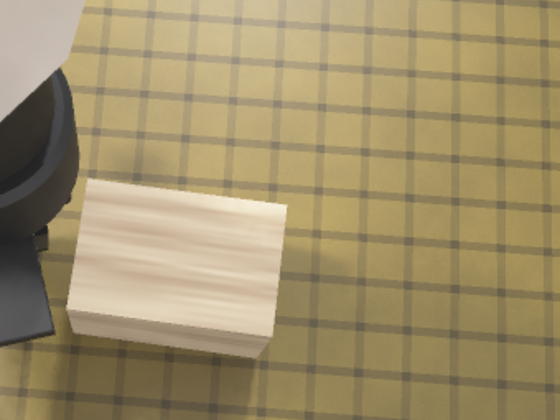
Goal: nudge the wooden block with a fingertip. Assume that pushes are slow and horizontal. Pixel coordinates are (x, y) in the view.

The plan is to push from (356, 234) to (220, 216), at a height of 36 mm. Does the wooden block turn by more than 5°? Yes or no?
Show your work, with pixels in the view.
In the view, it goes mostly left.
The center of mass is at (175, 272). Projected to the push's height, it's at (177, 259).
The push's line passes above the center of mass.
Pushing left, above the center of mass, turns it counterclockwise.
Answer: Yes
